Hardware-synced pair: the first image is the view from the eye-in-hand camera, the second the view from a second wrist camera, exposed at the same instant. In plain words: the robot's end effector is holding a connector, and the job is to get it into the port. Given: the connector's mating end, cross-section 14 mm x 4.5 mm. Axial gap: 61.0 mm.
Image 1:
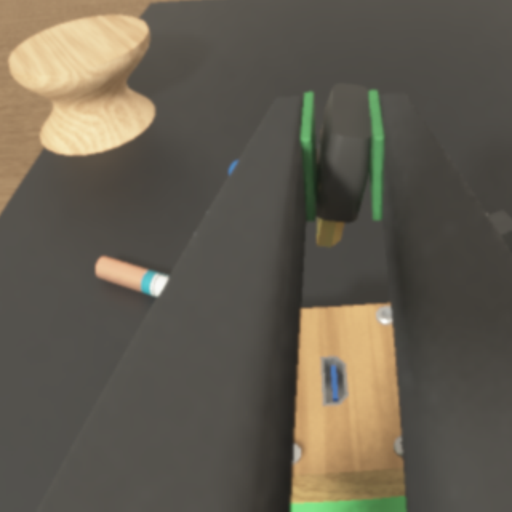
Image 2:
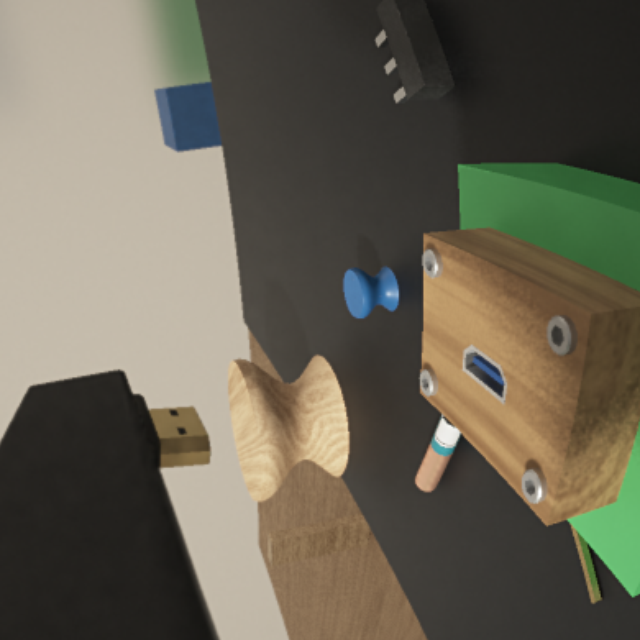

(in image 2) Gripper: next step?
Tilt the connector's back end 6° toward the bottom of the picture and 10° further from the camera, pivoting on its leading end. Turn it 3° anticlockwise, as seen from its back end. Move the connector 1.5 mm toward the top of the picture and 3.2 mm further from the camera. Then push it straight in.
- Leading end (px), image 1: (328,221)
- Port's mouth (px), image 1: (334,380)
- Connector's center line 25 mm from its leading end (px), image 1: (350,118)
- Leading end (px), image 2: (200,431)
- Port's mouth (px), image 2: (484,370)
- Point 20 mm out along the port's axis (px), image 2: (402,386)
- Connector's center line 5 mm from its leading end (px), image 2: (172,433)
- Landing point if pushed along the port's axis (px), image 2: (493,376)
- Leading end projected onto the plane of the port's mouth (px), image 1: (336,390)
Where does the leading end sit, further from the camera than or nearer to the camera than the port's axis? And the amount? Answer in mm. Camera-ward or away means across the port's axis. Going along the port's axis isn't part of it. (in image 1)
Nearer, 3.6 mm
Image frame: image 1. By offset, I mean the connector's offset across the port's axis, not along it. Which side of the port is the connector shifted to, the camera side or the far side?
The camera side, 3.6 mm.
